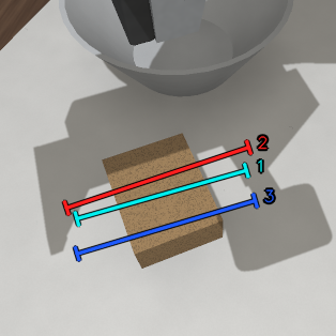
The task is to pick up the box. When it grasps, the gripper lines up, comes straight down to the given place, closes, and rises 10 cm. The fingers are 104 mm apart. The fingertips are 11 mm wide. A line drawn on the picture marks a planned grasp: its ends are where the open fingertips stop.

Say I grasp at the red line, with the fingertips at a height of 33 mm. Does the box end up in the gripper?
No.
